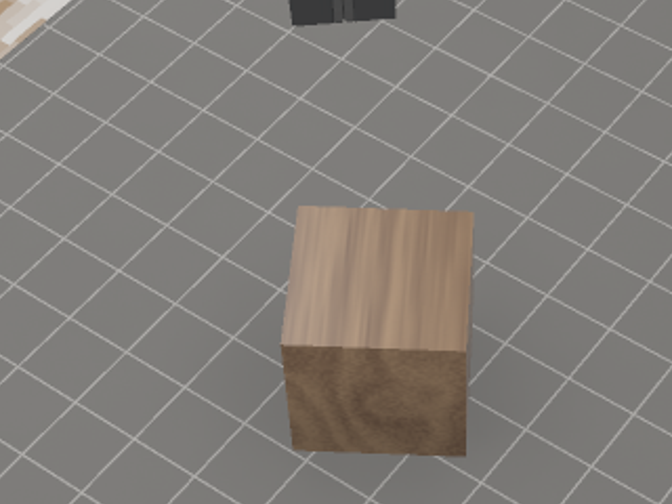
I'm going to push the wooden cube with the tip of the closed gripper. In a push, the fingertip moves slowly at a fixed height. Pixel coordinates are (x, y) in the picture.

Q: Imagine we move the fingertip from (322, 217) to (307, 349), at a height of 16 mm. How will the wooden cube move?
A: It slides, and turns counterclockwise by about 40° (seen from above).
